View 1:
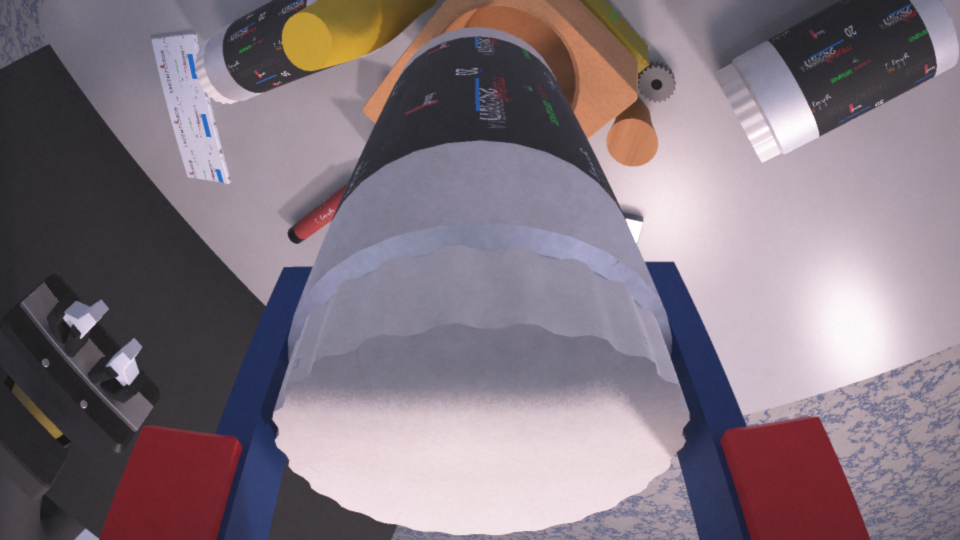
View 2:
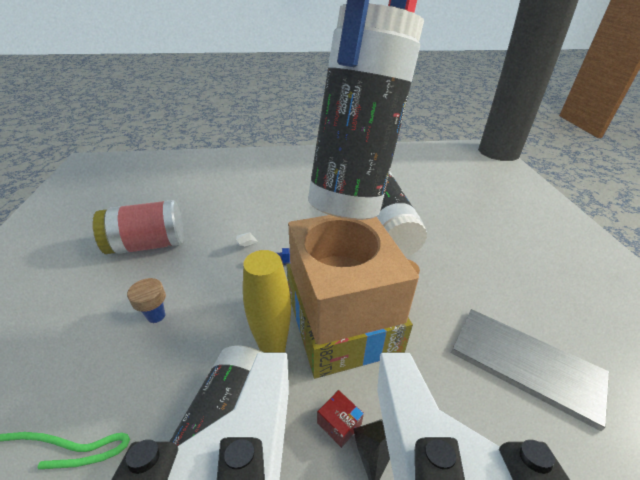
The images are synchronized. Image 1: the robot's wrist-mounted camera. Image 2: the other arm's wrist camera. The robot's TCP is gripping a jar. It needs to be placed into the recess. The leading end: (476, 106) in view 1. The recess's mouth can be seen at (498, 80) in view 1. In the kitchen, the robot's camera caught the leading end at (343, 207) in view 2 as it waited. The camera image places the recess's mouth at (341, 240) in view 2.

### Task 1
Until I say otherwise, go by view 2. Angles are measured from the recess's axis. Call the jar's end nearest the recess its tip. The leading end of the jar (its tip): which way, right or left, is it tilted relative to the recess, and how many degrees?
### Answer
Left, 7°

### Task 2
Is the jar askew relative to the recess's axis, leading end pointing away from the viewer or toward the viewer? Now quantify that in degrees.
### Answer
16 degrees toward

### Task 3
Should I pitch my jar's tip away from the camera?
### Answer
Yes.

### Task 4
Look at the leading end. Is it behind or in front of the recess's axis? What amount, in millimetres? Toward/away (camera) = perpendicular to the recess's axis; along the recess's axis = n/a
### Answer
1 mm behind
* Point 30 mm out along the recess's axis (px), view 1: (477, 104)
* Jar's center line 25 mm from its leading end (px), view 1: (476, 132)
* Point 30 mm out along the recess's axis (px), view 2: (343, 211)
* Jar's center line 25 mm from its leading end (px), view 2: (349, 177)
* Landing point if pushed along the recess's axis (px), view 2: (341, 239)
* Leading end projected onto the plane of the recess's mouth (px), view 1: (500, 79)
